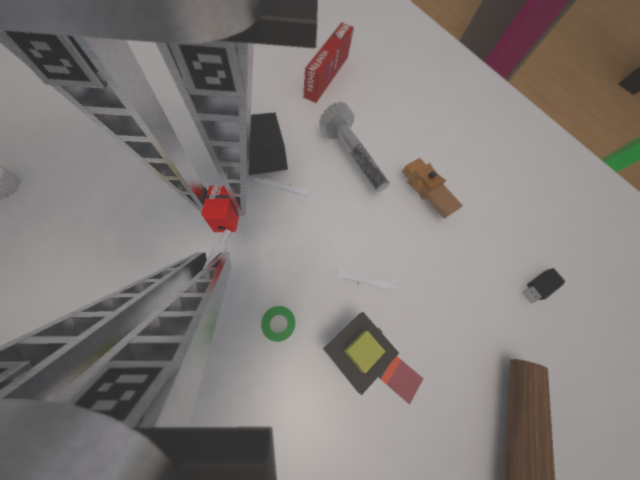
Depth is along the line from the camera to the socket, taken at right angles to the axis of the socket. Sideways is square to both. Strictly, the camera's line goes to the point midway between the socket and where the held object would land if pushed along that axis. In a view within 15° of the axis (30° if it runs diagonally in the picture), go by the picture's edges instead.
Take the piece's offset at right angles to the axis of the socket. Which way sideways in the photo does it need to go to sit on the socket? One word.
left

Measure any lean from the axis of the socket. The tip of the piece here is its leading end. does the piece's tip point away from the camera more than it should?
no

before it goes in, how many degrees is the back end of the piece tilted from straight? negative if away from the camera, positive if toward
-6.1°

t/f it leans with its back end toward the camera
false

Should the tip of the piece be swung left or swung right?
It should be swung left.

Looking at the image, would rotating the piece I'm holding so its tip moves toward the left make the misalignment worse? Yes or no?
No

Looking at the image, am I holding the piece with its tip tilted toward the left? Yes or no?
No
